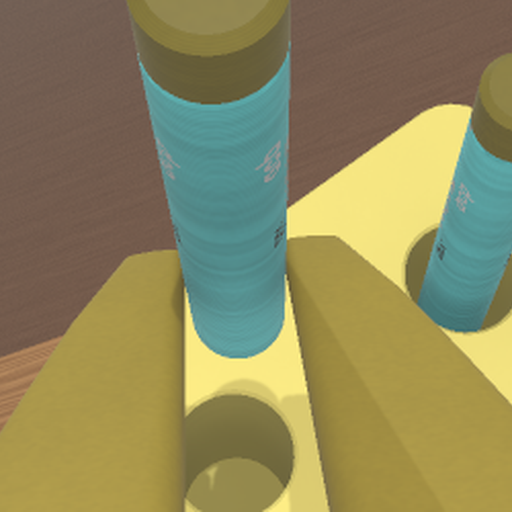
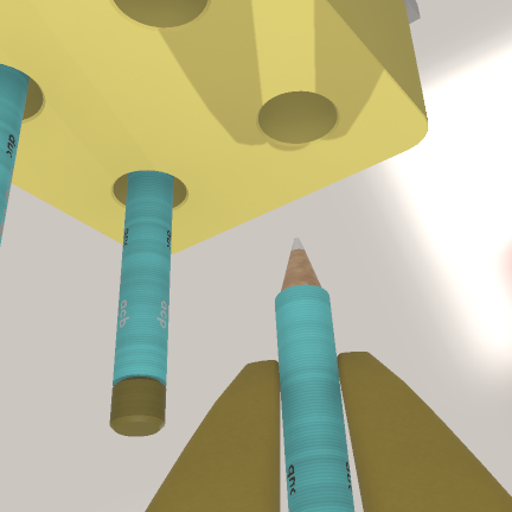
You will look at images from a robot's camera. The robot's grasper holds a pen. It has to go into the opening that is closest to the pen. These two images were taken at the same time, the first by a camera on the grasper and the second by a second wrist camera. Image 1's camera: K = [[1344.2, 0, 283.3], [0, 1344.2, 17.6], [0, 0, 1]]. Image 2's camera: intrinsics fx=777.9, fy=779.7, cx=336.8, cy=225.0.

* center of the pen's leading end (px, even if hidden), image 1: (241, 344)
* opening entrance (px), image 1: (232, 454)
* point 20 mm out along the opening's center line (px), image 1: (230, 414)
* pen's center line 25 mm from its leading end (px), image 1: (236, 287)
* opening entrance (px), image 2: (298, 120)
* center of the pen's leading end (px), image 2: (296, 239)
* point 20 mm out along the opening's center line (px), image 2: (303, 195)
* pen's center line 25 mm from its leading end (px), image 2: (306, 346)
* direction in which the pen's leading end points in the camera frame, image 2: [-0.10, -0.79, 0.60]
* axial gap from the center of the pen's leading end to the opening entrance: 26.1 mm
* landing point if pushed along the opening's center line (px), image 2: (290, 140)
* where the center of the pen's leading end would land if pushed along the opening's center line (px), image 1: (243, 404)

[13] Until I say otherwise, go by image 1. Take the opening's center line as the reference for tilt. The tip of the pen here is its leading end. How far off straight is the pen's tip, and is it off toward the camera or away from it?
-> 4°, away from the camera

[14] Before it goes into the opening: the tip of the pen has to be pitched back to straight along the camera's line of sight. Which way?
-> Toward the lens

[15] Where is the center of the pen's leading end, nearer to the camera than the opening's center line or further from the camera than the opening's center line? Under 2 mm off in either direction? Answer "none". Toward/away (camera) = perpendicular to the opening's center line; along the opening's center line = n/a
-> further

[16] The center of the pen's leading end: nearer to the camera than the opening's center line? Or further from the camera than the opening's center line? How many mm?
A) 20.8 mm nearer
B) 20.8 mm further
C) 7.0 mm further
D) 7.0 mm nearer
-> C

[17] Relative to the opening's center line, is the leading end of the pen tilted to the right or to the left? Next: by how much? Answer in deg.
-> right, 1°

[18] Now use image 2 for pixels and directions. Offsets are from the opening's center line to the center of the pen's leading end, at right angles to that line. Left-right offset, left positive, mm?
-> 2.1 mm

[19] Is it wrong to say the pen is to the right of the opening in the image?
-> Yes
